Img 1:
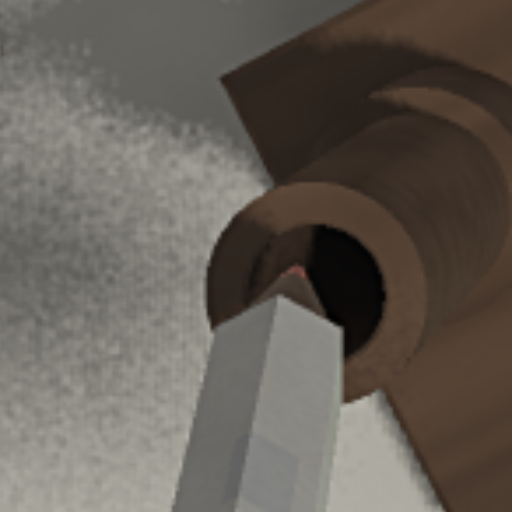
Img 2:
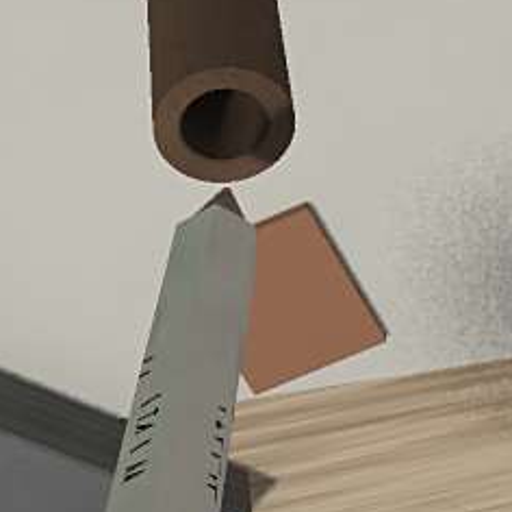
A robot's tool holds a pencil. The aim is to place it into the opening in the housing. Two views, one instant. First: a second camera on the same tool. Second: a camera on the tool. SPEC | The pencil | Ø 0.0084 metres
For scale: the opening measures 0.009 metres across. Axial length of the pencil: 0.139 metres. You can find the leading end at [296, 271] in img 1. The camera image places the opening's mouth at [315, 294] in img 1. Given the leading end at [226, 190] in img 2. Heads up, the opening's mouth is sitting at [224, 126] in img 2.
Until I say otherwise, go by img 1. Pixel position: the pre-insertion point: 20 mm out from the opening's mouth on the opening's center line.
[242, 357]
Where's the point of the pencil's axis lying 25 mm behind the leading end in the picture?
[259, 468]
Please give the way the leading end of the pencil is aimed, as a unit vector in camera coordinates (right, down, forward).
[0.01, -0.28, 0.96]
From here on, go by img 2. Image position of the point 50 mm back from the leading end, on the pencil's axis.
[171, 473]
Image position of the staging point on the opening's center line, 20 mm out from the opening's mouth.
[237, 256]
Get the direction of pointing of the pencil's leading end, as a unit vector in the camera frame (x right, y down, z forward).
[0.01, -0.28, 0.96]
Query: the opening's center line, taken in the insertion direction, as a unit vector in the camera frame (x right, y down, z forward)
[-0.12, -0.52, 0.85]
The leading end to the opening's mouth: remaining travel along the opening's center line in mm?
6.9 mm
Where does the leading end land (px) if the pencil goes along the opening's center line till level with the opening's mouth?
[222, 147]
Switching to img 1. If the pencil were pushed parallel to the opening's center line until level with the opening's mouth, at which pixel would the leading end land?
[319, 253]
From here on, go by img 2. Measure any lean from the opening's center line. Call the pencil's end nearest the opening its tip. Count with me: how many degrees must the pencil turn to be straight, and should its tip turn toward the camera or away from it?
15.2 degrees, toward the camera.
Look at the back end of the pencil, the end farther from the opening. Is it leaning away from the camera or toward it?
Toward it
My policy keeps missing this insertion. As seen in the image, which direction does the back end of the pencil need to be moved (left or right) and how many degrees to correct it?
Right, 6.9 degrees
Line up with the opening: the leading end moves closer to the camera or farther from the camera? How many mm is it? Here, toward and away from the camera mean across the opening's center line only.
closer, 2.7 mm
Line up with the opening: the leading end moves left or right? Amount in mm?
right, 0.4 mm
